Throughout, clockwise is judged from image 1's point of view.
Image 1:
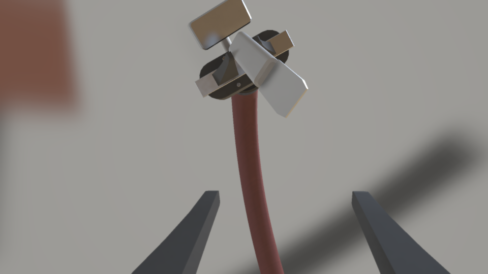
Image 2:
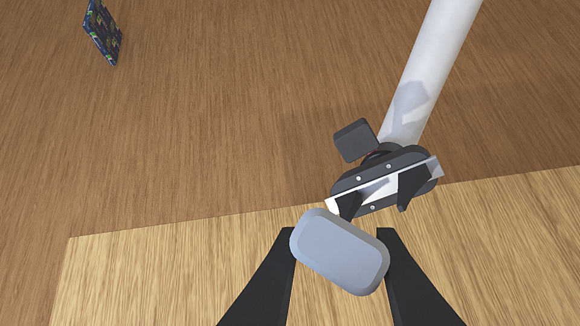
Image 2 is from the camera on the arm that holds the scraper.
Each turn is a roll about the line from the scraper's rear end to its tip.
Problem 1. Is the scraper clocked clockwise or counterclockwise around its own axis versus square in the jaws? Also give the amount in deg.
31° counterclockwise
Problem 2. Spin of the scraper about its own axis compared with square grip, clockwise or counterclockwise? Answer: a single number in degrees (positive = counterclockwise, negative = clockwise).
31
